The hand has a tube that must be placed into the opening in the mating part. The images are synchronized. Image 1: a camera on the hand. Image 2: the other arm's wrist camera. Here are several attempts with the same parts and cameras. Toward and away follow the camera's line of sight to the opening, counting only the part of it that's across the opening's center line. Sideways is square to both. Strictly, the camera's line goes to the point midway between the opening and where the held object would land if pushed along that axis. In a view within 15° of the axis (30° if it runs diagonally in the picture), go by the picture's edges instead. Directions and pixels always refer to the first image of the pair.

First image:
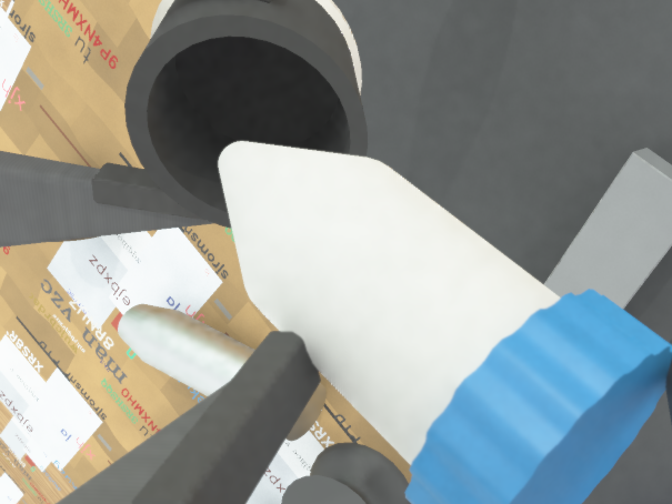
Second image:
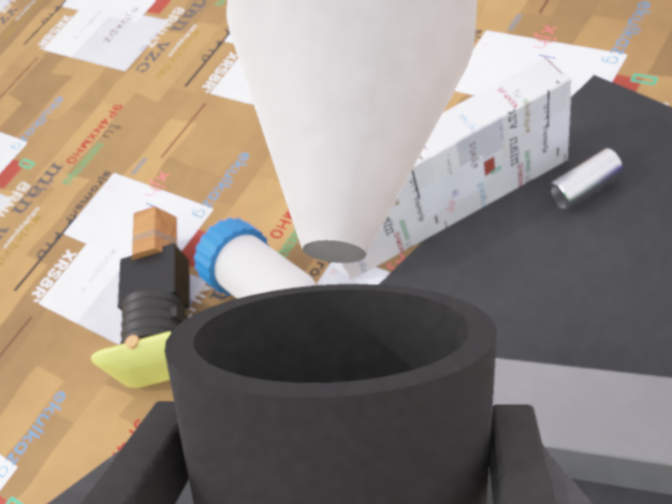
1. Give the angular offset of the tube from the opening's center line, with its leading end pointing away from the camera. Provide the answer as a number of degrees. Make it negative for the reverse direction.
0

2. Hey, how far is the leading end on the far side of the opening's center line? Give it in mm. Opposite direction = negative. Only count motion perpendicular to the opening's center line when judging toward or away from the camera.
1

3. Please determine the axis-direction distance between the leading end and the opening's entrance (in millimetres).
9 mm

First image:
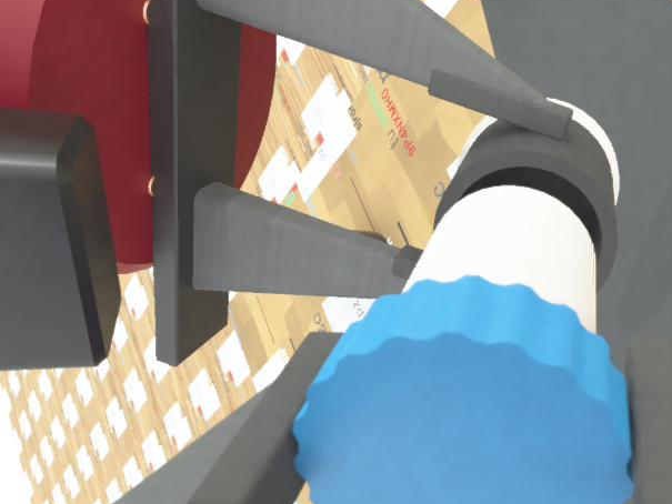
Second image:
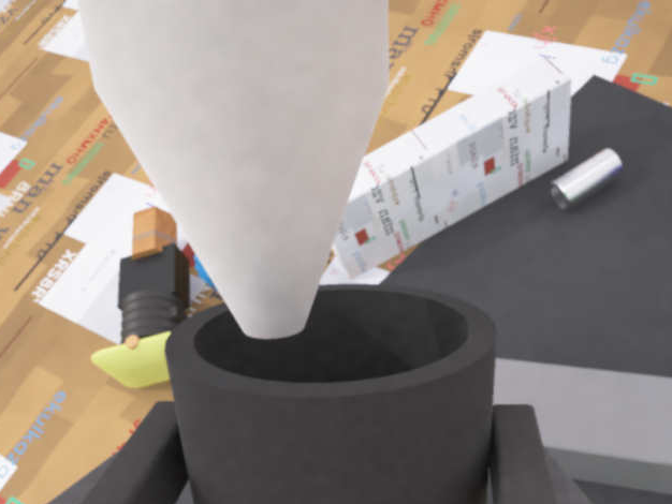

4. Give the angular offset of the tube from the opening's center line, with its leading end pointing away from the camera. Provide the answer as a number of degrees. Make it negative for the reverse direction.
0

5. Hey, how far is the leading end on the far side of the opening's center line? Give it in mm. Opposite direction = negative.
-6

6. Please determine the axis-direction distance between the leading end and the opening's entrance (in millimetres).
0 mm

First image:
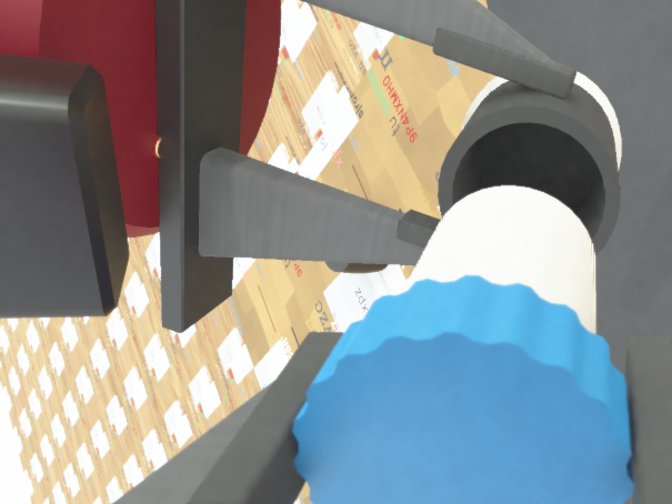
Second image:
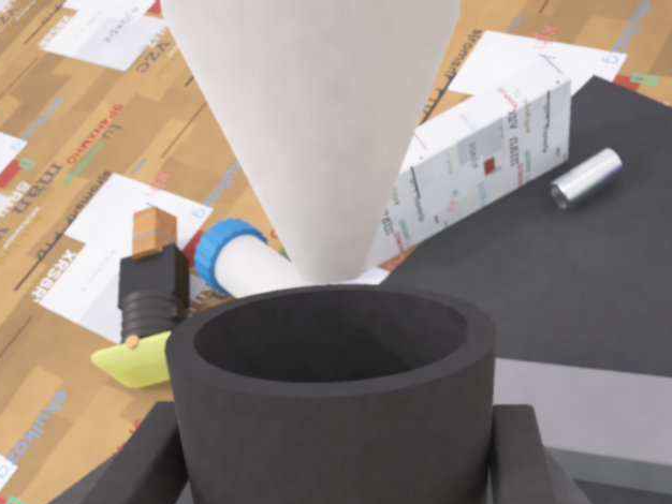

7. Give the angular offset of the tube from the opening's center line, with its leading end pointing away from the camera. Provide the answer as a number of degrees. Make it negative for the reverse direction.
0

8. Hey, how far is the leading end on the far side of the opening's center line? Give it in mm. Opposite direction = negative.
0

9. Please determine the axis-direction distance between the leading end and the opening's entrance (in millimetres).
6 mm

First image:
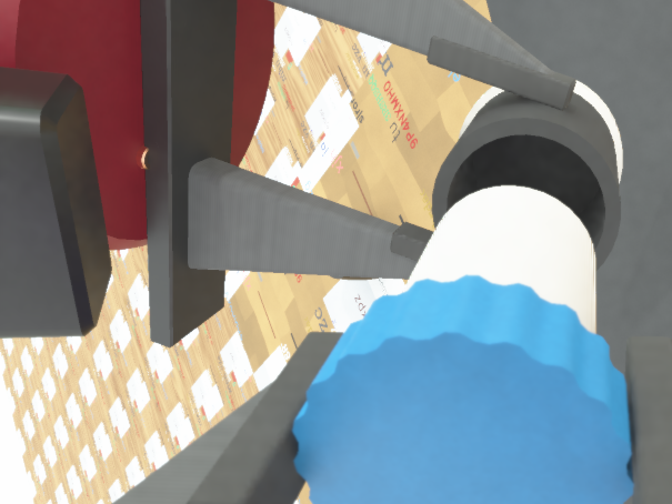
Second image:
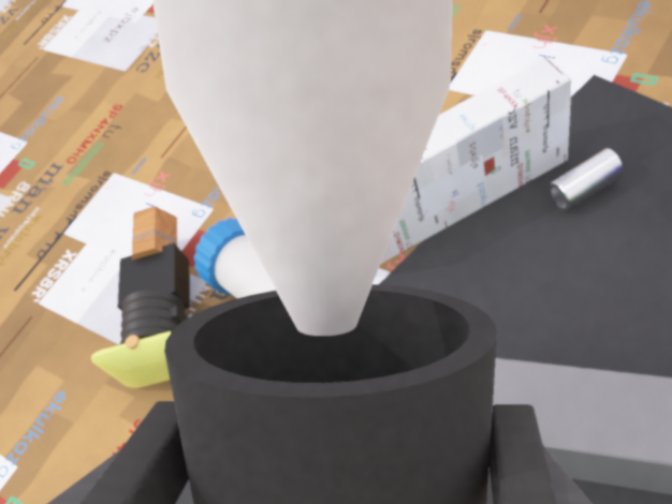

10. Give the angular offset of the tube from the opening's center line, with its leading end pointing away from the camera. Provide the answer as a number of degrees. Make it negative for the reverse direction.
0

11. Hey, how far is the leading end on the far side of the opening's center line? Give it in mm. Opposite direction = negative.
-1

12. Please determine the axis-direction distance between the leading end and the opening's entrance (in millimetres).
0 mm

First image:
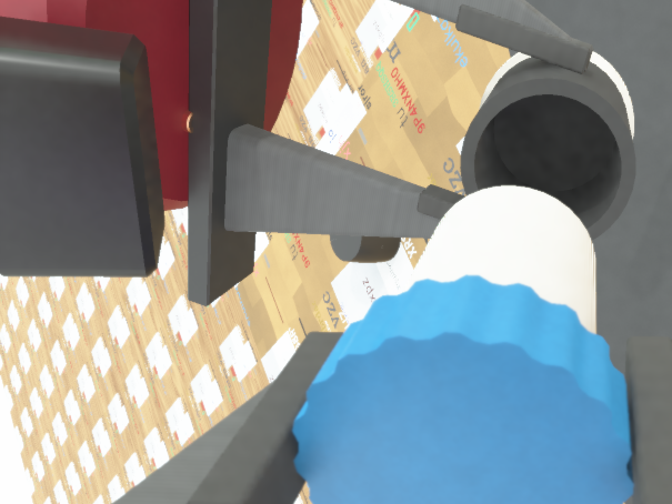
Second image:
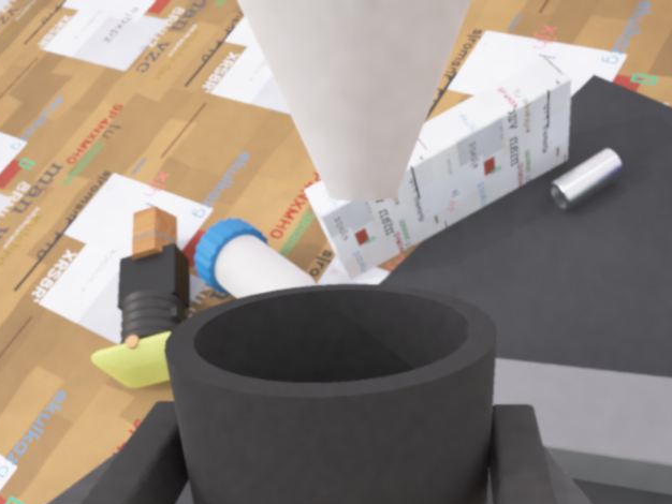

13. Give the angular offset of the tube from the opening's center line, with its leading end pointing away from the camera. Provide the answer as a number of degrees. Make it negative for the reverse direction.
0

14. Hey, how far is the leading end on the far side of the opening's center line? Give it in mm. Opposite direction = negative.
4

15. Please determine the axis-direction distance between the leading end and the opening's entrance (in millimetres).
14 mm
